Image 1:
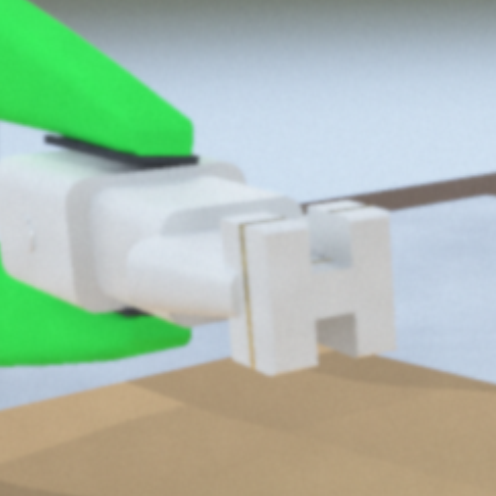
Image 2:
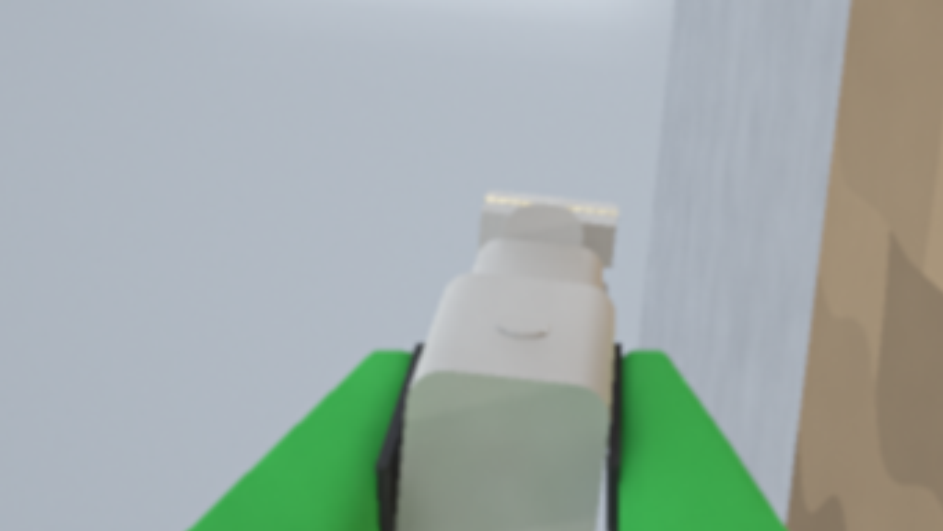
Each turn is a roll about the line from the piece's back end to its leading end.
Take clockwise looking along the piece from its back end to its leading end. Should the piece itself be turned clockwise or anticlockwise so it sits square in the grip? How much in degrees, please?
7° anticlockwise
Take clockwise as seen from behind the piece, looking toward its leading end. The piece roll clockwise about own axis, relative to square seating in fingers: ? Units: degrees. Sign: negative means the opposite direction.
7
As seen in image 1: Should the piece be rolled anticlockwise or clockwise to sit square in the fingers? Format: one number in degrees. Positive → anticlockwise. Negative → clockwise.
-7
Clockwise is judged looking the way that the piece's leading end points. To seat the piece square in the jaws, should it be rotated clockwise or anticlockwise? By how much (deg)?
7° anticlockwise
